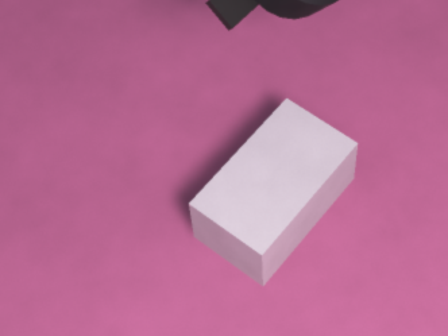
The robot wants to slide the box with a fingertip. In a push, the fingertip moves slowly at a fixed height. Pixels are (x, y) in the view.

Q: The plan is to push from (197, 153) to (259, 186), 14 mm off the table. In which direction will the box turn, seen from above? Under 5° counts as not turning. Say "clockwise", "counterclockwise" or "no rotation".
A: no rotation
